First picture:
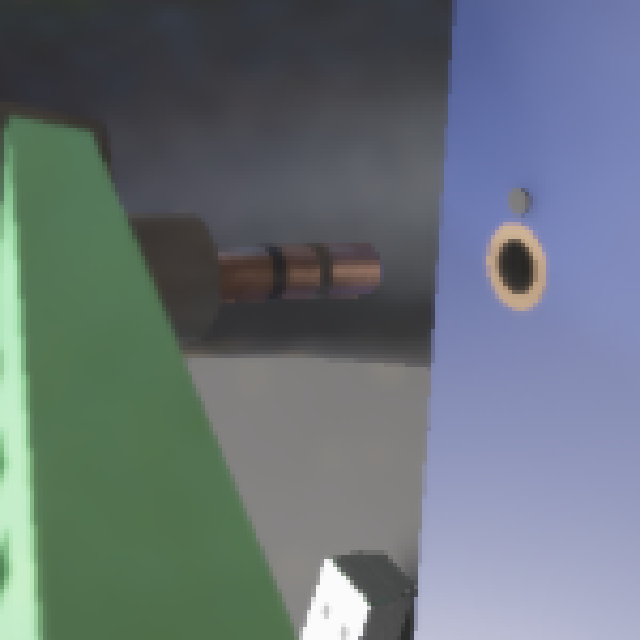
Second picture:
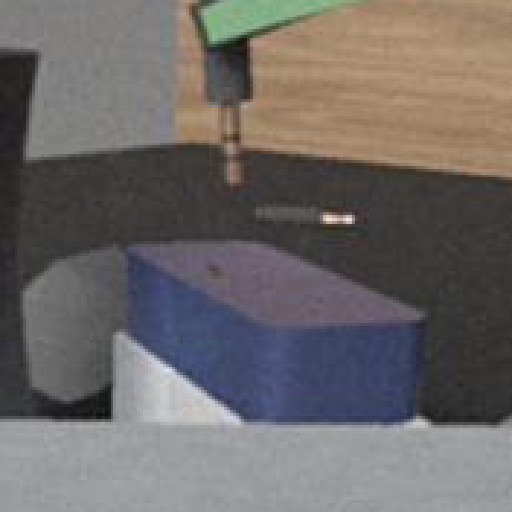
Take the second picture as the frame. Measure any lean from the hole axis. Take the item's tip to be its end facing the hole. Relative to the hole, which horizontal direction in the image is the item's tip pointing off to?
Right
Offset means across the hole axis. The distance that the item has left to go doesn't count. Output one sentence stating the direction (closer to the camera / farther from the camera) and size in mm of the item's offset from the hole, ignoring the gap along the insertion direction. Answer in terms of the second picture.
The item is 2.9 mm farther from the camera.
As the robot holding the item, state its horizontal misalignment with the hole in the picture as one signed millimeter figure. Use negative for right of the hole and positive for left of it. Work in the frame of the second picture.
-1.5 mm
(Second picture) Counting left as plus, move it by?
1.5 mm
